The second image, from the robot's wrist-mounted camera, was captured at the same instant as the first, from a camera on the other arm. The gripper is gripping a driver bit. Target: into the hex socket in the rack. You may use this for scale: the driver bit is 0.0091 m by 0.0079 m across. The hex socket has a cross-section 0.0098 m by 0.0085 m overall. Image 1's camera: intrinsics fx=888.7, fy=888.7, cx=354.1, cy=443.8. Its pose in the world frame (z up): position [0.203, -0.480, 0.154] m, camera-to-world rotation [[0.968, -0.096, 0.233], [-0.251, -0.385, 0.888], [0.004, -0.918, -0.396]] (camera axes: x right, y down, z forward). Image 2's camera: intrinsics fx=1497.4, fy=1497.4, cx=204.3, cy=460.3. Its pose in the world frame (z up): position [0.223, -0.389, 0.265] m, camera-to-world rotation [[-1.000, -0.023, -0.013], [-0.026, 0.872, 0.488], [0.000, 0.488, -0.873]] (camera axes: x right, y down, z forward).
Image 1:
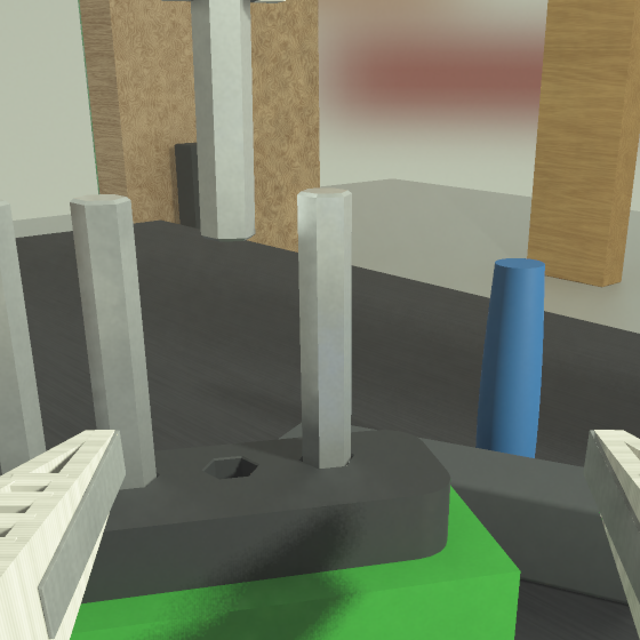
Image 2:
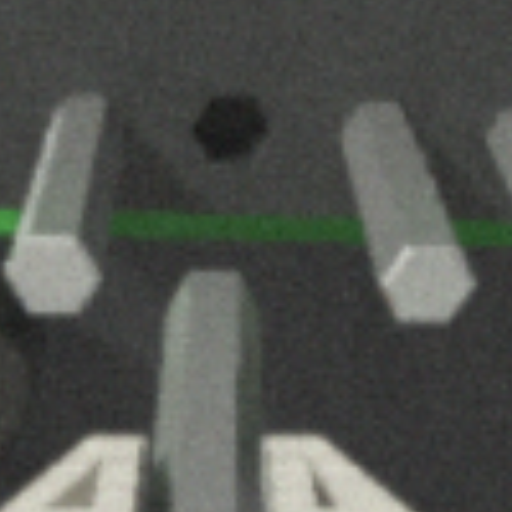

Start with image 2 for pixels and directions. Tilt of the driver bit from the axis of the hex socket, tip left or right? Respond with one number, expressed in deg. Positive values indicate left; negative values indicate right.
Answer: -1
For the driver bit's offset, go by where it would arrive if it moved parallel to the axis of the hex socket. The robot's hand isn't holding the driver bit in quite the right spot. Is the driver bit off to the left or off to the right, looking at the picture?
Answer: It's off to the left.
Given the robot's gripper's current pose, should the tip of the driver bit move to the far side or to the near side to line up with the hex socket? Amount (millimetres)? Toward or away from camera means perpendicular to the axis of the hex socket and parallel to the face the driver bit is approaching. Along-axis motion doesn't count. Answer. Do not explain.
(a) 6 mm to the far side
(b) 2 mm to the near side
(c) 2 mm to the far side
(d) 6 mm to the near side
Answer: d
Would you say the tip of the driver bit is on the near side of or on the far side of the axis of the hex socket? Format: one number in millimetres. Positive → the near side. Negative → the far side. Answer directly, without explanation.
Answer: -6
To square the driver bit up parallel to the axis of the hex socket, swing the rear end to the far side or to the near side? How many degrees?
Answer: 0 deg
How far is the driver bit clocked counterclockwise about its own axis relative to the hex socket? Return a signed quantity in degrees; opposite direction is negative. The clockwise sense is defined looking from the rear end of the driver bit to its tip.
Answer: 1
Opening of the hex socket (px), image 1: (230, 467)
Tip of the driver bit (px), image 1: (228, 237)
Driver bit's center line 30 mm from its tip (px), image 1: (222, 42)
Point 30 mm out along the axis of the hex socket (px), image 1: (221, 303)
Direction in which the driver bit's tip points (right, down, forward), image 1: [-0.02, 0.92, 0.39]
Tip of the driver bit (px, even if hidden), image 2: (213, 306)
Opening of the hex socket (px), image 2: (232, 132)
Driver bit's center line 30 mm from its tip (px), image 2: (208, 452)
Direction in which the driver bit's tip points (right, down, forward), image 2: [0.02, -0.49, 0.87]
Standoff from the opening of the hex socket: 40 mm
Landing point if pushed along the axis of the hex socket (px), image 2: (212, 178)
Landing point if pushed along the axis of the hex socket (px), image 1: (239, 452)
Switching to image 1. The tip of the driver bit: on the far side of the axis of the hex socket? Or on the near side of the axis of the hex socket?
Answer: Far side
